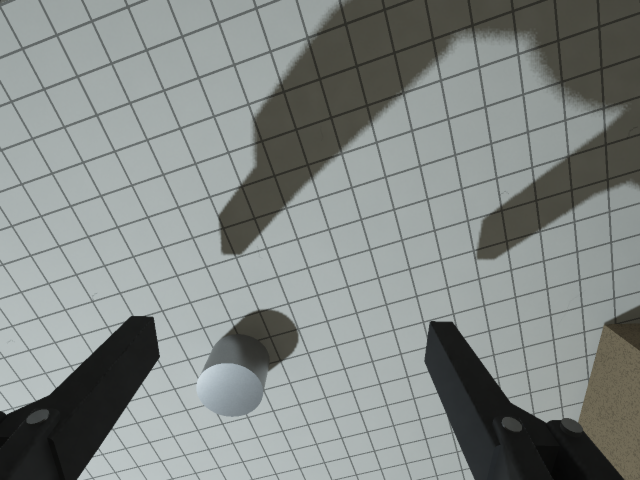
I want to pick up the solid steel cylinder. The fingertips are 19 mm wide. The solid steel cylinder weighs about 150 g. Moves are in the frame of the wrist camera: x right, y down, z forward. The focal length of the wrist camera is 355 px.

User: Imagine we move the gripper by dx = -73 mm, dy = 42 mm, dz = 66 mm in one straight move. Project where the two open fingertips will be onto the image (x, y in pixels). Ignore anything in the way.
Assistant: (84, 378) and (269, 381)

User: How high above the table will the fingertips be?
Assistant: -6 mm

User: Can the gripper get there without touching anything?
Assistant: No.
